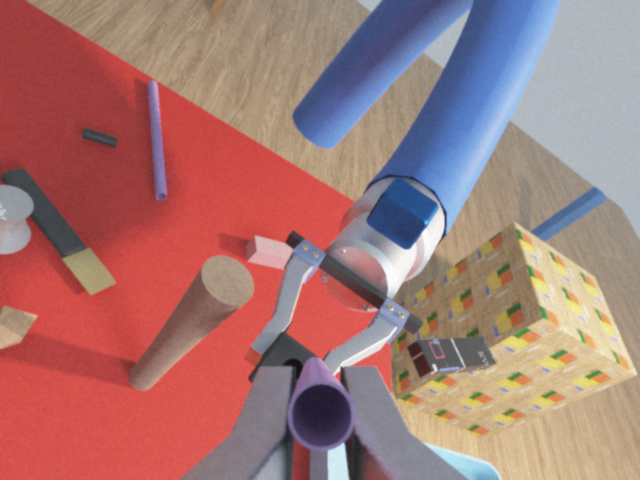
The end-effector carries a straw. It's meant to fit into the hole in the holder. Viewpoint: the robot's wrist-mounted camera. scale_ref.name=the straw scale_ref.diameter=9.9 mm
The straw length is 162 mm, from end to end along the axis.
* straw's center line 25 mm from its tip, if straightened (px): [315, 368]
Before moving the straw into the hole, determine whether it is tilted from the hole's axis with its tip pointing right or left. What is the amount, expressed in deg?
0°
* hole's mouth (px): [292, 369]
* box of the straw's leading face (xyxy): [303, 357, 325, 379]
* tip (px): [314, 368]
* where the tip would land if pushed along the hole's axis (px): [314, 368]
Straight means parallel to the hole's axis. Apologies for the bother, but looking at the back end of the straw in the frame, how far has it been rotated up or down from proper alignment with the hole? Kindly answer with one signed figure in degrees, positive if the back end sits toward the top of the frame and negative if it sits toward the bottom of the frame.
-2°
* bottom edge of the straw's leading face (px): [314, 379]
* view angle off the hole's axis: 2°
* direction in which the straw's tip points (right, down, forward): [-0.01, 0.21, 0.98]
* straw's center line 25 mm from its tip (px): [315, 370]
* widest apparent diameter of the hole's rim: 22 px
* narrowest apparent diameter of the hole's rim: 22 px
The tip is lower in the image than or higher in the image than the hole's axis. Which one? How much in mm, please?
1 mm higher
